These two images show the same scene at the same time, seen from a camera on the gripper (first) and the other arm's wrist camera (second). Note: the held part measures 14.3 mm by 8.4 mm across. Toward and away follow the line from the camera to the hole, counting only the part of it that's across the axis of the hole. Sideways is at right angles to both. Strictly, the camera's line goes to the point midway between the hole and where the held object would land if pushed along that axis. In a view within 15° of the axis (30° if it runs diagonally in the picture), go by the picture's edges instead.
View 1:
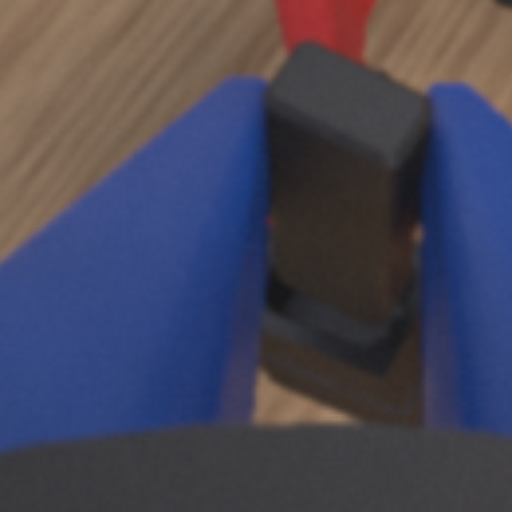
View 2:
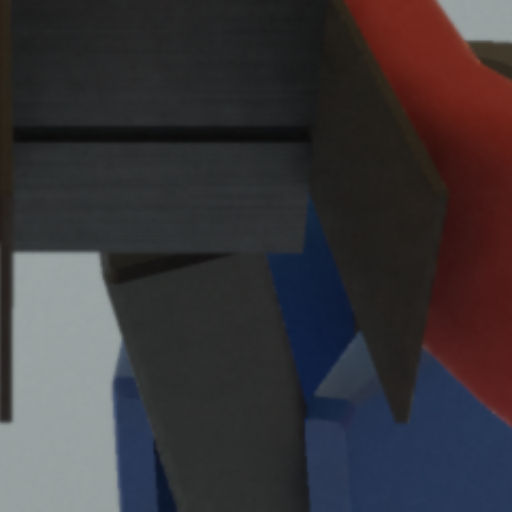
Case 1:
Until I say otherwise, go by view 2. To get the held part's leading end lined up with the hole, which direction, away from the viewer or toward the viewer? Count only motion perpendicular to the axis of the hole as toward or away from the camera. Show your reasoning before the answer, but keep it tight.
View 2: tip at [174, 232], hole at [144, 193]
View 1: tip at [342, 278], hole at [334, 282]
Let g be the gap along the axis, d the offset away from view 2's camera, and s the offset to the right in view 2
s ≈ 2.8 mm
In view 2 it looks 3.2 mm out along the axis: 0.85 g - 0.52 d + 0.01 s = 3.2
In view 1 it looks 1.1 mm across the axis (right is positive): -0.73 d + 0.68 s = 1.1
Solving: g = 4.4 mm, d = 1.1 mm
Answer: Toward
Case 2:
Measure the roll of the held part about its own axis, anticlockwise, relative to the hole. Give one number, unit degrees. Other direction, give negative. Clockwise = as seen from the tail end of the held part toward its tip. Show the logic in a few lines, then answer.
Across its tip, its midline runs from [107, 249] to [243, 214]
Matched to the hole, that would run from [107, 249] to [243, 214]
So it's rolled about 0°
Answer: 0
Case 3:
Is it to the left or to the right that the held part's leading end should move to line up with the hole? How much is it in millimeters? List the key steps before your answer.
Tip at [174, 232], hole at [144, 193]
Gap along the axis ≈ 4.3 mm
Pushed straight in, it lands at [177, 189]
Its miss has a component of 32.3 px to the right
Scale that way ≈ 11.53 px/mm
Offset = 32.3 / 11.53 = 2.8 mm
Answer: Left, 2.8 mm
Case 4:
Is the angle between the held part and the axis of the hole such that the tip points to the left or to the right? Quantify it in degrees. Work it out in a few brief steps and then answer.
Tip at [174, 232]
30 mm back along its center line: [251, 491]
If it were straight, that would be at [159, 496]
The difference has a component of 91.3 px to the right
At about 10.51 px/mm, that's 91.3 / 10.51 = 8.7 mm
Its tail end leans asin(8.7 / 30) = 17° that way, so its tip points to the left
Answer: Left, 17°
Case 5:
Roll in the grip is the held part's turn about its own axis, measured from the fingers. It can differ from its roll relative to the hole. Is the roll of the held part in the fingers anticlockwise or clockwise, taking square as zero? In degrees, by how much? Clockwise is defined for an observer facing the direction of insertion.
Clockwise, 28°
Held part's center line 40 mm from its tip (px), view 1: [347, 114]
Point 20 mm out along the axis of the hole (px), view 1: [286, 196]
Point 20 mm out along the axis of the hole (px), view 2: [136, 380]
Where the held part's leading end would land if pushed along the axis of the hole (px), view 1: [352, 295]
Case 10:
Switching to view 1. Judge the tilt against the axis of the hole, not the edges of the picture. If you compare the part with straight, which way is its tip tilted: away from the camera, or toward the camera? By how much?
Away from the camera, 13 degrees
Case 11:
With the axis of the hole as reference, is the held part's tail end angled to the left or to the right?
Right
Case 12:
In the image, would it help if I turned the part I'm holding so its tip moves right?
Yes
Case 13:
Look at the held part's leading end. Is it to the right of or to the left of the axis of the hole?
Right
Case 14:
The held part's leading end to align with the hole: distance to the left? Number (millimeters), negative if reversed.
1.1
